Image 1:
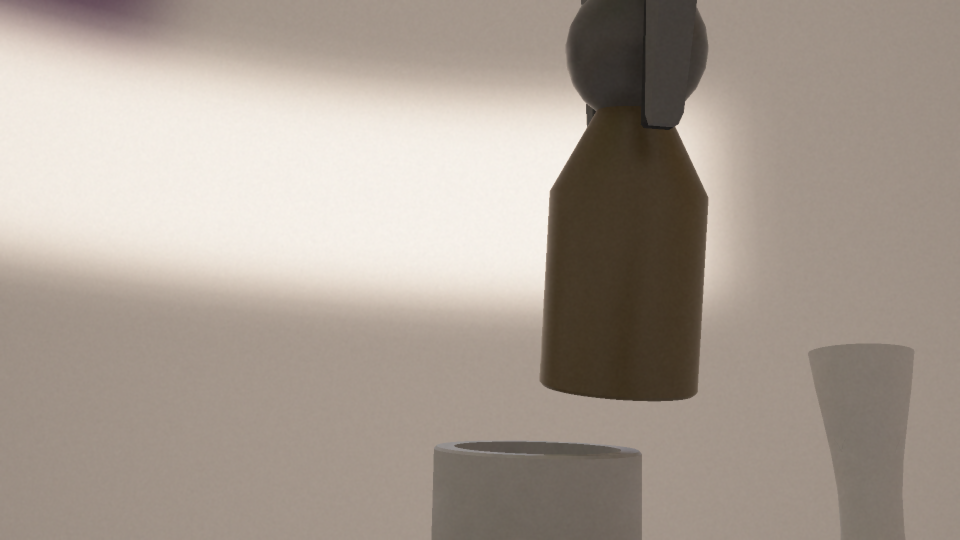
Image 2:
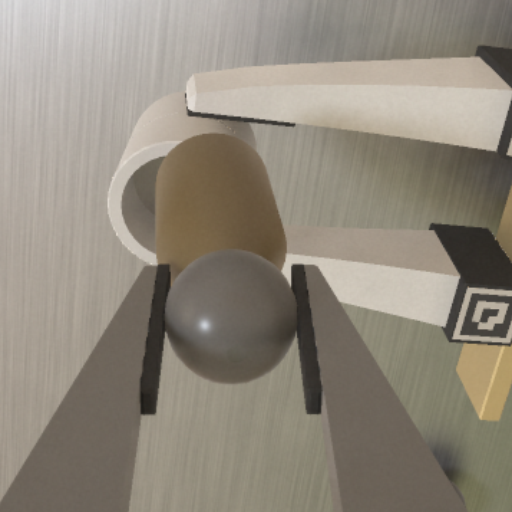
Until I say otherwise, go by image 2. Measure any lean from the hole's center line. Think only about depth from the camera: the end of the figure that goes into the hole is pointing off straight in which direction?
Away from the camera
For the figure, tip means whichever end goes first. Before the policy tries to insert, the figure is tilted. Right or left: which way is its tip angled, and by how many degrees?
Left, 8 degrees
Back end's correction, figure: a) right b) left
b
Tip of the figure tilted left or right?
Left
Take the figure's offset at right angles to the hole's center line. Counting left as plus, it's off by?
-5.6 mm
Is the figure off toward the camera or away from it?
toward
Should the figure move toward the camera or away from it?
away
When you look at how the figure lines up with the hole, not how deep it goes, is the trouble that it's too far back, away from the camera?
No
